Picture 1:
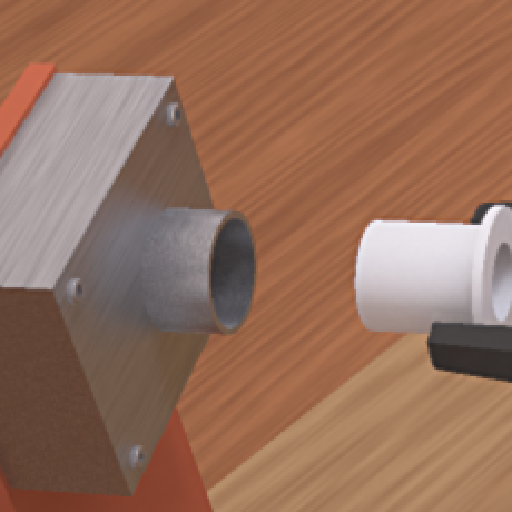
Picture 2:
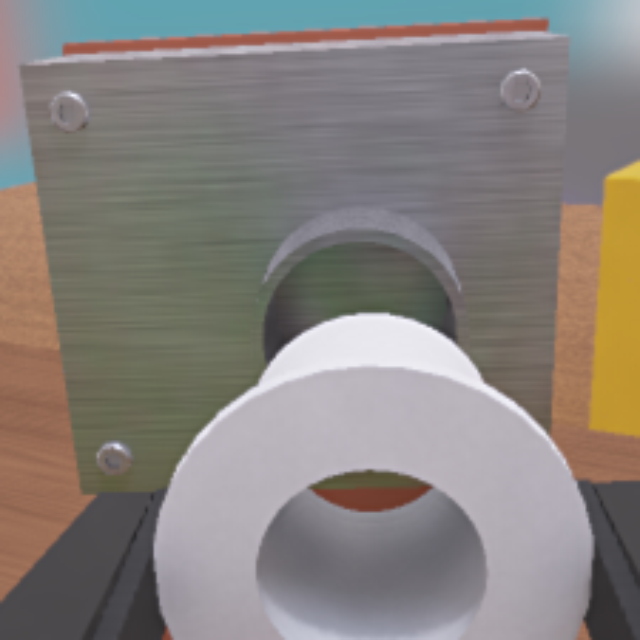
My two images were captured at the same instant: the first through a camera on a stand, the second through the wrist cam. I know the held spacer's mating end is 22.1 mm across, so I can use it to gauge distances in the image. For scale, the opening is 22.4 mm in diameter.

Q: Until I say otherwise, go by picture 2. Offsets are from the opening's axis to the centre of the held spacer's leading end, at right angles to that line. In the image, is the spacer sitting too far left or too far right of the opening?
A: Right
